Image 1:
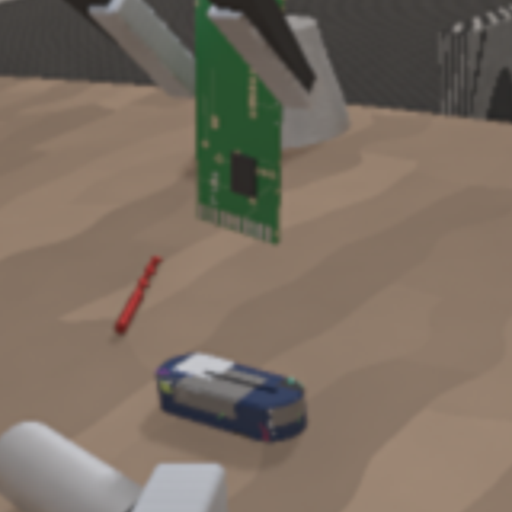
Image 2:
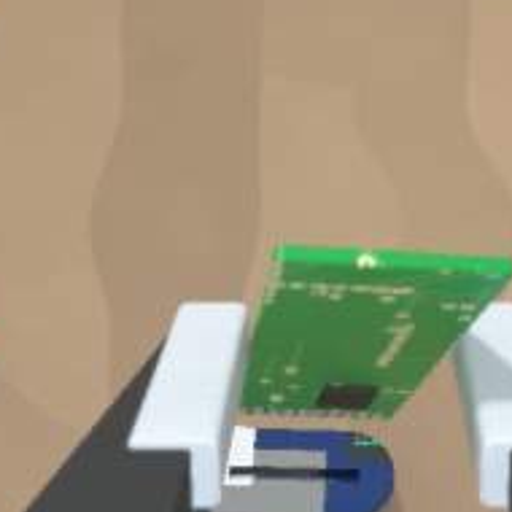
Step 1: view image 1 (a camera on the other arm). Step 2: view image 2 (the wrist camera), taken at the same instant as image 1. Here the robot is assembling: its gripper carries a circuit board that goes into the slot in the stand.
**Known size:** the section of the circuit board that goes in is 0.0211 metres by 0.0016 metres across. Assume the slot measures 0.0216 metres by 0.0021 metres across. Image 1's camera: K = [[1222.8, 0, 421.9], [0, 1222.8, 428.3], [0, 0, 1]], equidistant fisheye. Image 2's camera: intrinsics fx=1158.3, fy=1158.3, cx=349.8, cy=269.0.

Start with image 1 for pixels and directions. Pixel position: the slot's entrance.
(239, 381)
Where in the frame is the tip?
(237, 230)
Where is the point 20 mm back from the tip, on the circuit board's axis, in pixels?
(237, 146)
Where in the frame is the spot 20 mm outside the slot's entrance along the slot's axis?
(231, 302)
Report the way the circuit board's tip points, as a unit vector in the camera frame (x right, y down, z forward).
[-0.07, 0.79, 0.60]
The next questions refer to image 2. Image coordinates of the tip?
(312, 411)
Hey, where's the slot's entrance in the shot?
(294, 473)
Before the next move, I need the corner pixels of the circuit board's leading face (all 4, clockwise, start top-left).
(234, 402), (388, 408), (388, 420), (233, 414)
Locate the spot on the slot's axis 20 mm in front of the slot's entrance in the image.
(287, 442)
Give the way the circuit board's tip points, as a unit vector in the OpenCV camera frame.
[-0.15, 0.33, 0.93]
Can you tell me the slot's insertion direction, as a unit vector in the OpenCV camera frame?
[0.00, 0.39, 0.92]
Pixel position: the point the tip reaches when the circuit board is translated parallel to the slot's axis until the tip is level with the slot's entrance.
(319, 475)
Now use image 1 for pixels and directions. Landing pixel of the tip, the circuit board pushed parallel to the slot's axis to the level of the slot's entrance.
(253, 385)
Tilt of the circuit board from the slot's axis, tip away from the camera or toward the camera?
Away
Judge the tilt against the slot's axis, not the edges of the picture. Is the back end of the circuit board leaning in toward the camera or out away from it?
toward
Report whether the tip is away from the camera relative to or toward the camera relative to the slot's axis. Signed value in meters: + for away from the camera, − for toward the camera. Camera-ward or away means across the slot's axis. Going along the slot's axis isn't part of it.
-0.0029
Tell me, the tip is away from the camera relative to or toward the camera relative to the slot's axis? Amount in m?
Toward, 0.0029 m
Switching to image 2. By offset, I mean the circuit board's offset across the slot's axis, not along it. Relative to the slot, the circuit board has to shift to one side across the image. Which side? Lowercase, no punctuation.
left
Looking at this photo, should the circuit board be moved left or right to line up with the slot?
It should be moved left.
